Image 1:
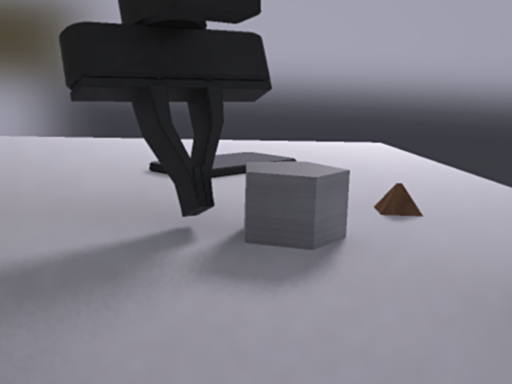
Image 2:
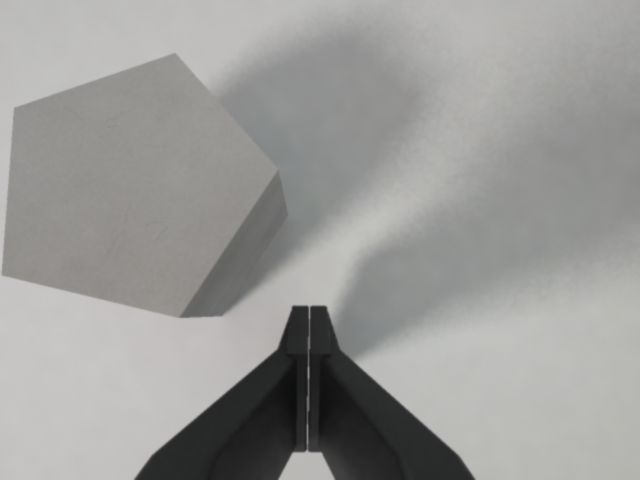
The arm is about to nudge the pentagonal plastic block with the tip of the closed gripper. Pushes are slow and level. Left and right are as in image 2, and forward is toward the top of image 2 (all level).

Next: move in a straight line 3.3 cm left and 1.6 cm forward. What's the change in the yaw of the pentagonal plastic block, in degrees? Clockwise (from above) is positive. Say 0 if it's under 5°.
14
